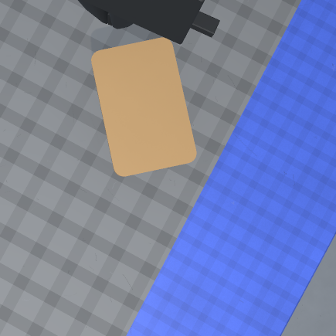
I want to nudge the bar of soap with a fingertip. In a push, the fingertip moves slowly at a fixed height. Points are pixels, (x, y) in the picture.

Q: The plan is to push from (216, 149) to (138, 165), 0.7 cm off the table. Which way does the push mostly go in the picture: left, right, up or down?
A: left

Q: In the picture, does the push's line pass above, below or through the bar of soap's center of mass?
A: Below it

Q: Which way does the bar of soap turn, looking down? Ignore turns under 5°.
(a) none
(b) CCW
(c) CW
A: c
